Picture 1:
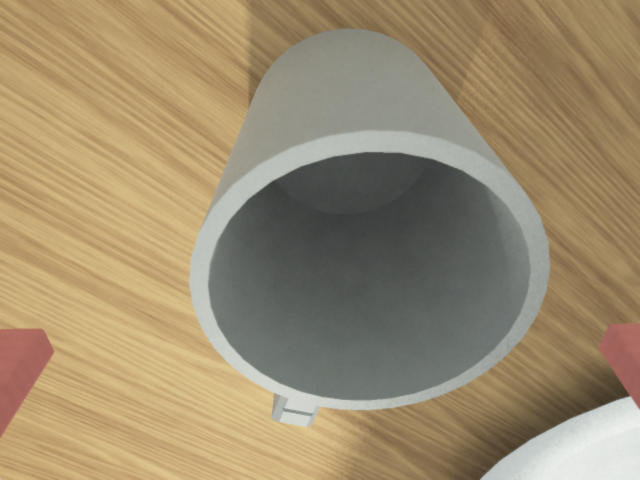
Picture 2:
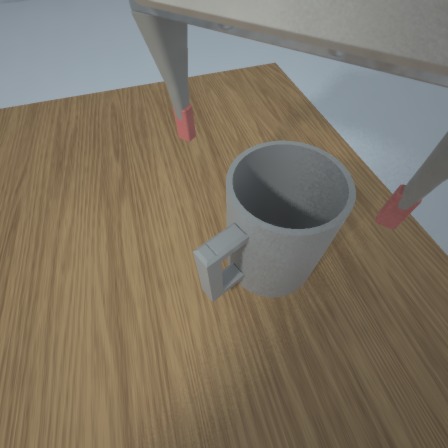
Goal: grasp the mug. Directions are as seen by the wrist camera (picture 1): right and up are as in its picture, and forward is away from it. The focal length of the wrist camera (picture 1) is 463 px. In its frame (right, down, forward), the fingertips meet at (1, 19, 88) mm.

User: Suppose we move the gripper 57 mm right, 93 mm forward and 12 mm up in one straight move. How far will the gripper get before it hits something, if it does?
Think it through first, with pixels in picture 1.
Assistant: Path of the gripper's tip: (325, 337) to (466, 257)
Height above the table: 94 mm to 10 mm
After 82 mm, a finger hits the mug at (268, 389).
Answer: About 82 mm

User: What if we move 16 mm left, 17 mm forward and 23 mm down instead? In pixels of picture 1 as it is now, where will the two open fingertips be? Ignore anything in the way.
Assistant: (25, 424) and (487, 421)

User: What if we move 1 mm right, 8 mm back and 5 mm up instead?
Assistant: (32, 319) and (635, 314)

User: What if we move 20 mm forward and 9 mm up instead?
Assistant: (101, 282) and (548, 278)
